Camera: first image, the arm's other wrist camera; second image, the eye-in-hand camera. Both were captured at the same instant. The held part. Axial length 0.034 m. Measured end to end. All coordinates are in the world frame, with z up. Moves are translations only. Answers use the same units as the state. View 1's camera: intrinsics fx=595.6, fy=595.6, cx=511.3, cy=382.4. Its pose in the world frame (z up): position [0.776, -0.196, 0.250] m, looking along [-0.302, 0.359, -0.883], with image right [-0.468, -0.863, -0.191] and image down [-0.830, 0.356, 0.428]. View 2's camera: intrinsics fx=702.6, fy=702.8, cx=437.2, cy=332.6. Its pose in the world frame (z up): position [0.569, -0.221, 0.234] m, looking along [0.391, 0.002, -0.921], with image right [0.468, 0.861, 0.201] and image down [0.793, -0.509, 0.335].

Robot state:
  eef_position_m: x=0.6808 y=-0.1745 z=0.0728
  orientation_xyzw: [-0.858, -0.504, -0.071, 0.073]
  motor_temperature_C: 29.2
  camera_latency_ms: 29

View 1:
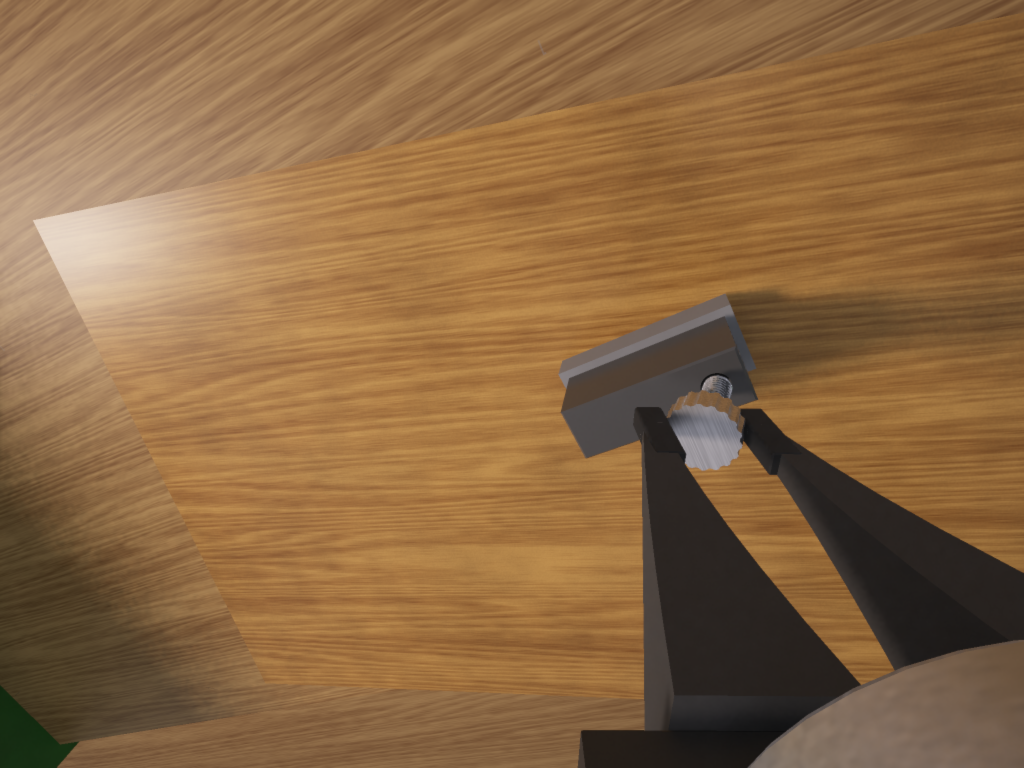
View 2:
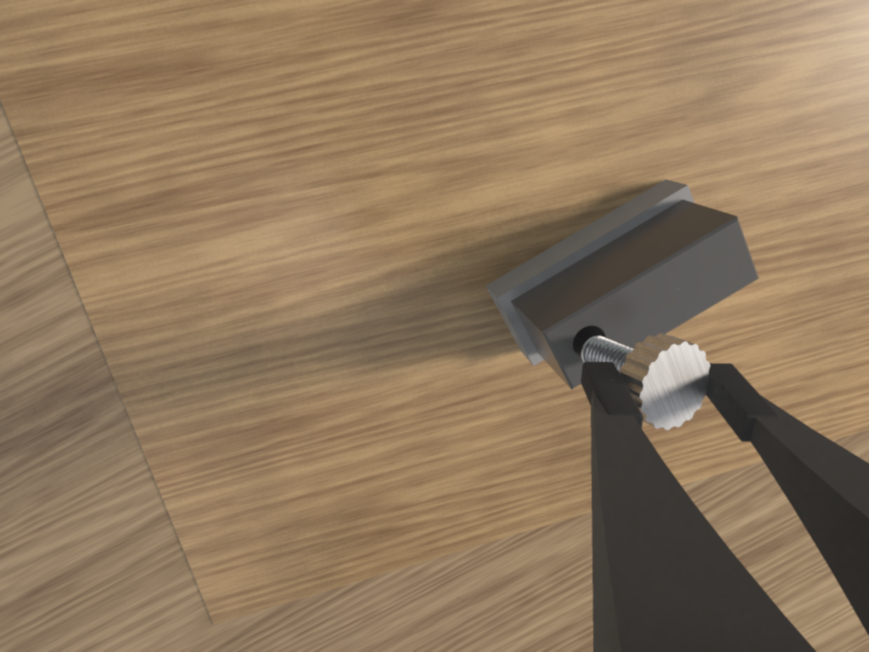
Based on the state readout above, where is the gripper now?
x=0.6808 y=-0.1745 z=0.0728
